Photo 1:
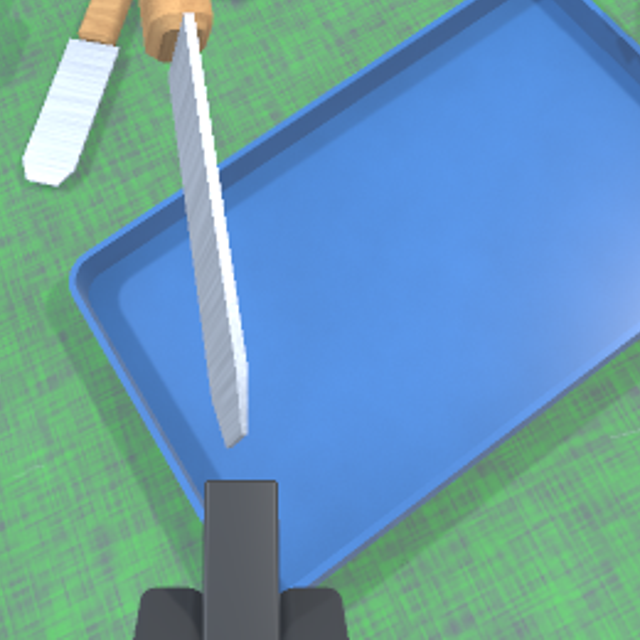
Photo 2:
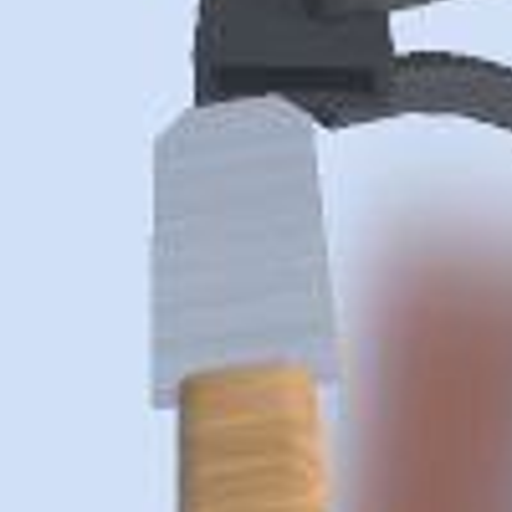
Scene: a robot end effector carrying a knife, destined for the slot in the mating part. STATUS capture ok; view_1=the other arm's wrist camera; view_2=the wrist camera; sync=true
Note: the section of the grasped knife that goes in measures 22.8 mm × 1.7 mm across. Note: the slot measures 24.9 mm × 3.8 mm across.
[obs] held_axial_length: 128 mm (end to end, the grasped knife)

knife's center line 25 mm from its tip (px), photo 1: [212, 272]
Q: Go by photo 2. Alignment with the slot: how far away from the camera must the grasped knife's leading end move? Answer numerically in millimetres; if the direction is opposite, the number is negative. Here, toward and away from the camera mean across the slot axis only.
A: -0.7
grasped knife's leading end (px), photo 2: [231, 104]
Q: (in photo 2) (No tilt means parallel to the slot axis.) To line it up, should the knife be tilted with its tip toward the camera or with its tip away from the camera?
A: Tilt it 8.8° with its tip away from the camera.
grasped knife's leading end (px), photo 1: [236, 441]
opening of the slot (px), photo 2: [293, 80]
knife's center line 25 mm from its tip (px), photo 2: [236, 200]
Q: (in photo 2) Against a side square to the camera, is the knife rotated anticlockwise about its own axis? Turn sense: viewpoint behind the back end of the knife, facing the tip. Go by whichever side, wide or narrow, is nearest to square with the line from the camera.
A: yes
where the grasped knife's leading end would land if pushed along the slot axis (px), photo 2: [233, 83]
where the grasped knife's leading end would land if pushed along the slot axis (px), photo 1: [236, 504]
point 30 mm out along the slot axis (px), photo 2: [296, 160]
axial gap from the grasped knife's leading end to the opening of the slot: 8.3 mm
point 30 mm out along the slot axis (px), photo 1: [241, 275]
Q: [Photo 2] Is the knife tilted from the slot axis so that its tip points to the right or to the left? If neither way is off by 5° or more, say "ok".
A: ok
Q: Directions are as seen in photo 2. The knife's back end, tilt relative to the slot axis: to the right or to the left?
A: right
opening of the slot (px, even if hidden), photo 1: [241, 495]
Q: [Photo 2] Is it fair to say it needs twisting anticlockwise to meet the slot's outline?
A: No
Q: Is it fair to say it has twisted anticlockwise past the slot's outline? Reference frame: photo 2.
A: Yes
